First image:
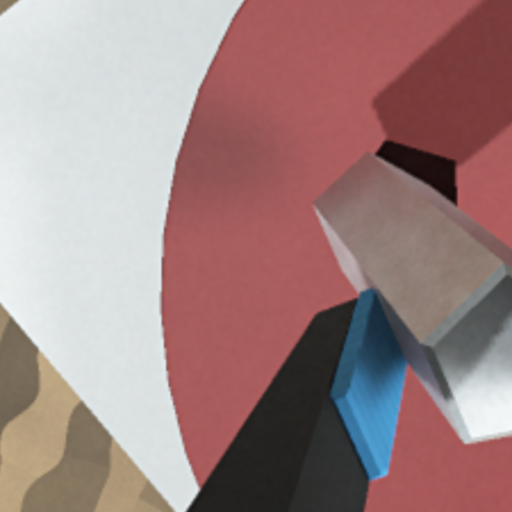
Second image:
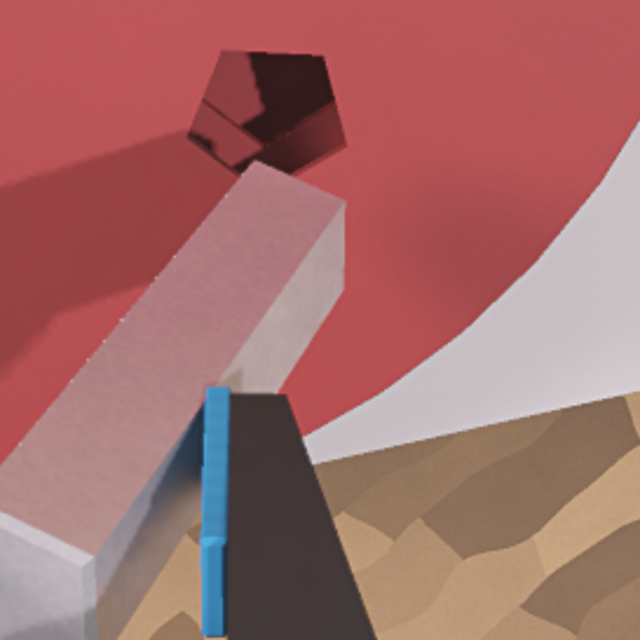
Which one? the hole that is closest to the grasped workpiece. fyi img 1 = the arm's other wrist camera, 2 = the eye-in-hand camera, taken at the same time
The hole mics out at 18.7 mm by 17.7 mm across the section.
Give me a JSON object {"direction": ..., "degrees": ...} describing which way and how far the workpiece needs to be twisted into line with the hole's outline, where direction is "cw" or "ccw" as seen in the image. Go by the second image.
{"direction": "ccw", "degrees": 15}

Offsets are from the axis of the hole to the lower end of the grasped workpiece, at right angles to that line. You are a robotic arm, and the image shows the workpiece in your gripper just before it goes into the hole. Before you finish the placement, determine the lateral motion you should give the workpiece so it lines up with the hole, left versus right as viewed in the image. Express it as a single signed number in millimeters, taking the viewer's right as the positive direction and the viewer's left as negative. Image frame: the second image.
-1 mm

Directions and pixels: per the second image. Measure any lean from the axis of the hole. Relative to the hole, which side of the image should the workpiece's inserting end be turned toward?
Left

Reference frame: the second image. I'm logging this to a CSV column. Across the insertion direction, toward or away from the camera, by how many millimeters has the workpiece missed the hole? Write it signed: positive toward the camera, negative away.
-5
